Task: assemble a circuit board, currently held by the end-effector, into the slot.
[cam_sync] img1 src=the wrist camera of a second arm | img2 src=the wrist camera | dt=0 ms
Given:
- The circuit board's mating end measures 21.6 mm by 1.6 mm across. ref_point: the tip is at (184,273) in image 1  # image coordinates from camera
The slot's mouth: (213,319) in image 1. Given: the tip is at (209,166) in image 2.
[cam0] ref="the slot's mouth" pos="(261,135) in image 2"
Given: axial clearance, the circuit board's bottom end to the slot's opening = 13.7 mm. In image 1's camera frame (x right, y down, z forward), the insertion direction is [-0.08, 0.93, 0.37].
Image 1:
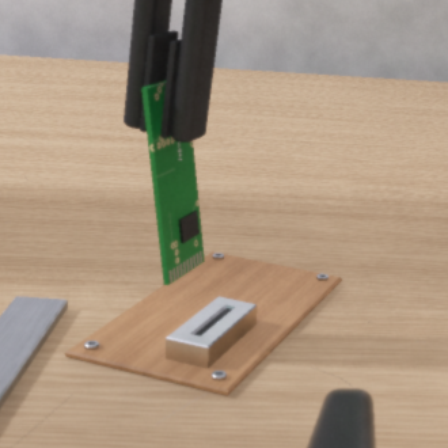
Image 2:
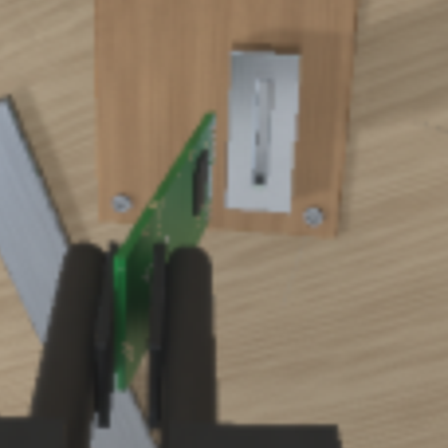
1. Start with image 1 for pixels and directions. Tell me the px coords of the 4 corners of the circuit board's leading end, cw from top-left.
(163,285), (200,261), (204,261), (168,285)

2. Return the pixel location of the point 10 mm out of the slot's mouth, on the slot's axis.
(214,289)

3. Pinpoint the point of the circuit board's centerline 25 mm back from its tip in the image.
(176,191)

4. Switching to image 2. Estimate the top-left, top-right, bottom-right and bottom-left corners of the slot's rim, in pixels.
(258,81), (269,82), (264,187), (253,186)

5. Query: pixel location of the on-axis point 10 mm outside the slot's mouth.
(259,155)

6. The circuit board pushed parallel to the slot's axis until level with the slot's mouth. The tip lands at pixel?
(215,138)

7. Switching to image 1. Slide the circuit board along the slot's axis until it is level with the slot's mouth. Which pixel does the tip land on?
(184,315)

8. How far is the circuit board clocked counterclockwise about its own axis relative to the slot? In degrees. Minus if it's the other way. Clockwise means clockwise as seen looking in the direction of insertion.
-1

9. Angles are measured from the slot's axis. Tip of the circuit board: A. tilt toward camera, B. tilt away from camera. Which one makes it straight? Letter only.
B

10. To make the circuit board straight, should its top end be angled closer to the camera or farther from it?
It should be angled closer to the camera.

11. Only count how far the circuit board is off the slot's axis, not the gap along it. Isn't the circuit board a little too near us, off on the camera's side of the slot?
No

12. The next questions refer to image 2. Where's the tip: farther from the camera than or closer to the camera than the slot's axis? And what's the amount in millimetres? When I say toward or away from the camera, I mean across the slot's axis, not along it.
2.3 mm farther

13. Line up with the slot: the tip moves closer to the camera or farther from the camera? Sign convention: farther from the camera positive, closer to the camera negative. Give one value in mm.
-2.3
